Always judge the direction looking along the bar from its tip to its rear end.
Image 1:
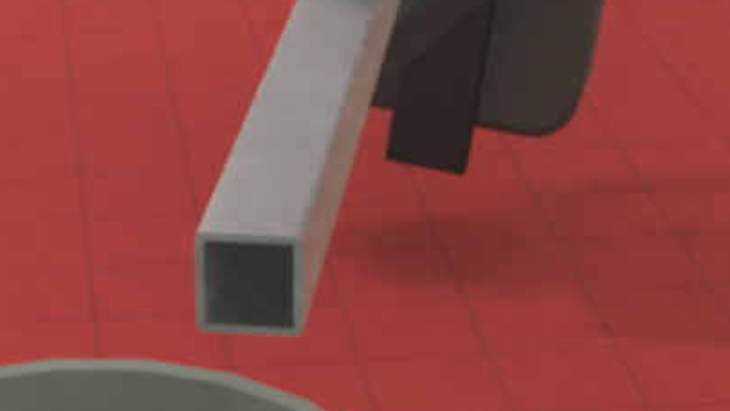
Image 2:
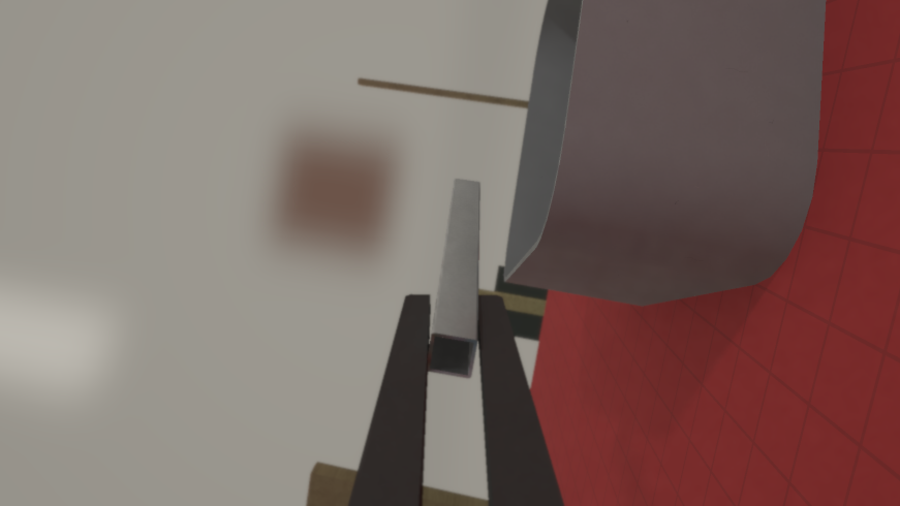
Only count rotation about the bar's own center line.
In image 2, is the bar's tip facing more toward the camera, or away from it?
away
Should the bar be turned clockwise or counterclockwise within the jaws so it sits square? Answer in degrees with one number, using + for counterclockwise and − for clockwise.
-8
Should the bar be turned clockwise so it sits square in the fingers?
yes
